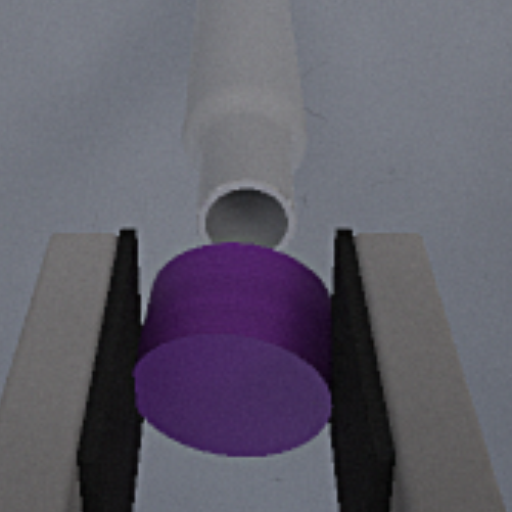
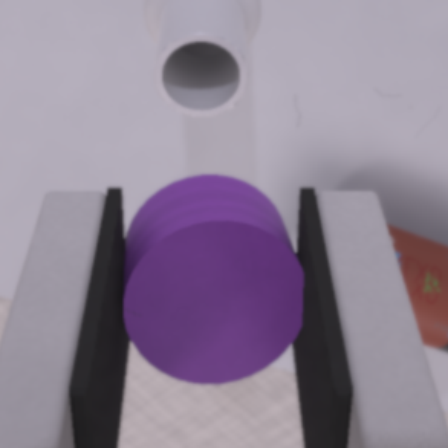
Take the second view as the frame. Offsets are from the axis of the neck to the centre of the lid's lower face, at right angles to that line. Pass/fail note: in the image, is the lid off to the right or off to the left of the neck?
Off to the right
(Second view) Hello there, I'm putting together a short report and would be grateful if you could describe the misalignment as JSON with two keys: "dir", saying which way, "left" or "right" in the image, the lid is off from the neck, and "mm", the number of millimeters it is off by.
{"dir": "right", "mm": 1.0}
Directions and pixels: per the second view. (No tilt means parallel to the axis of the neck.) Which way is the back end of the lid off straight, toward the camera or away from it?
Toward the camera, by 10.2°.
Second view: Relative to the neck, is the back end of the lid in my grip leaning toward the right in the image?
Yes
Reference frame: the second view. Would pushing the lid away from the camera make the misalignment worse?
Yes
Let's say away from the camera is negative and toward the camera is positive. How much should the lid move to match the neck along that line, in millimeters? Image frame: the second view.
+8.8 mm
